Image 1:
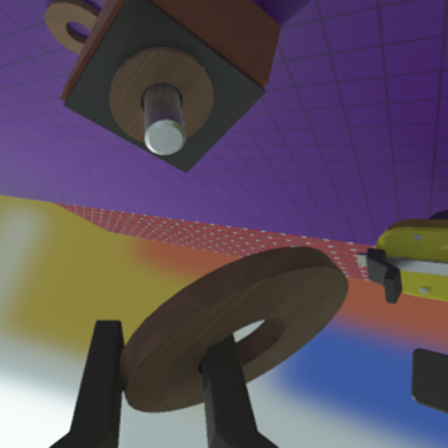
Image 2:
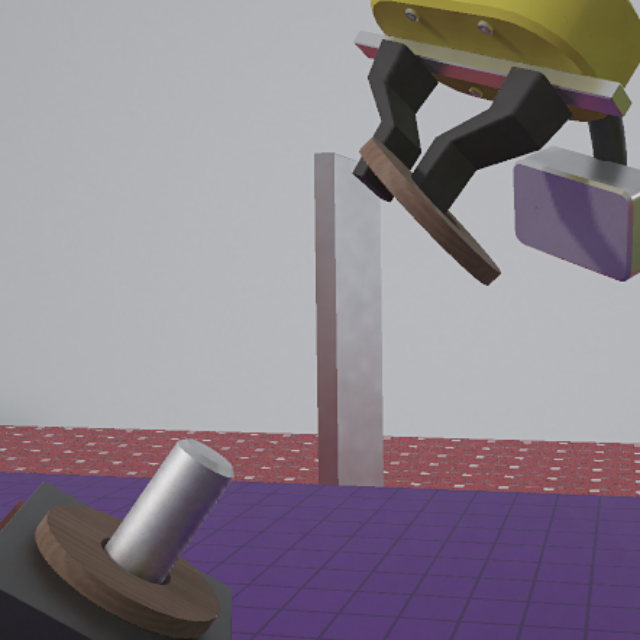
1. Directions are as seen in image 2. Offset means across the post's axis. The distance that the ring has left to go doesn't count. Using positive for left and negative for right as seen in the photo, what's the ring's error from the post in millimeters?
-13.8 mm
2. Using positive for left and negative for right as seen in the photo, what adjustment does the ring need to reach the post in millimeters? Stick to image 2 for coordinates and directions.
+13.8 mm
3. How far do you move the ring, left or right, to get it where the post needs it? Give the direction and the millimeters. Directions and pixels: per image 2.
13.8 mm left
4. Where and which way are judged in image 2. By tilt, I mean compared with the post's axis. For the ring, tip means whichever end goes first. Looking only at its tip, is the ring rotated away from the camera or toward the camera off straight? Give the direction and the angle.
Away from the camera, 13.5°
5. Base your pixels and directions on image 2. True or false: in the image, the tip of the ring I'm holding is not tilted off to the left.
False
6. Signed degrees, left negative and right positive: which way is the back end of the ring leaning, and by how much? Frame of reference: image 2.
+11.8°
